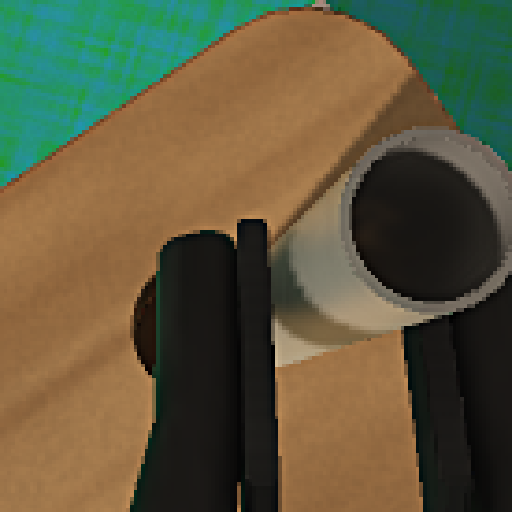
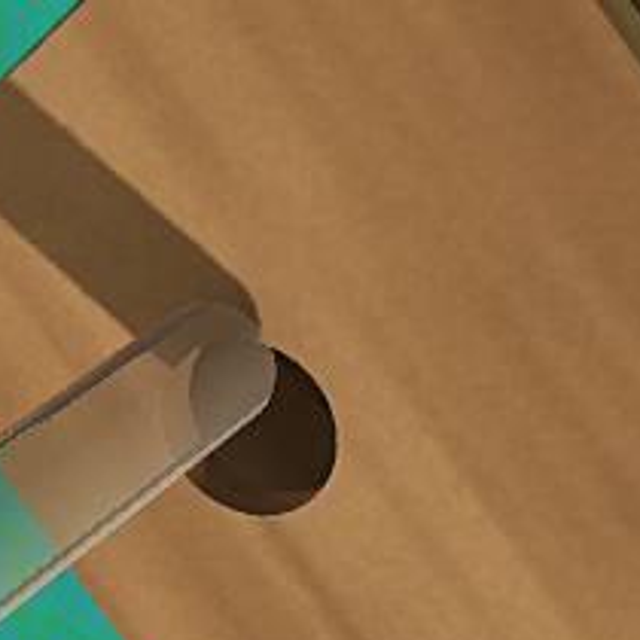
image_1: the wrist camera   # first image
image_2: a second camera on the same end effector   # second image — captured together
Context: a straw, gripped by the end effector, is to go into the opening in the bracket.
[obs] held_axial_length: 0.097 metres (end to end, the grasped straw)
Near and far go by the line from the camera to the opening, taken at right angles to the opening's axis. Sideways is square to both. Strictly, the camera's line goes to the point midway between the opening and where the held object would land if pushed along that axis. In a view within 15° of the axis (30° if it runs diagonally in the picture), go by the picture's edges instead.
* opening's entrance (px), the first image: (204, 326)
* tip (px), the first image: (269, 318)
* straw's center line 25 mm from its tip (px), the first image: (294, 303)
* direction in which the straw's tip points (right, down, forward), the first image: [-0.04, 0.11, 0.99]
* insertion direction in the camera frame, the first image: [0.00, 0.14, 0.99]
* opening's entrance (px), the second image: (247, 429)
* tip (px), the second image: (213, 364)
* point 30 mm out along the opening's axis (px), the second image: (1, 638)
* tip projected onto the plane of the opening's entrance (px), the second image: (233, 349)
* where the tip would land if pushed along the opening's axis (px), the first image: (268, 320)
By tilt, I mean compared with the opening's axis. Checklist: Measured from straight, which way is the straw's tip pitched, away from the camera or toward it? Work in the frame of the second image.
The tip is pitched 2.7° away from the camera.
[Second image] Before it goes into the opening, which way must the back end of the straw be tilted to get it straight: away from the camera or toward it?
The back end must be tilted 2.7° away from the camera.
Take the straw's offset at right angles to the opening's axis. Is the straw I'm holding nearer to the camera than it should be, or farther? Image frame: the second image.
It's nearer than it should be.
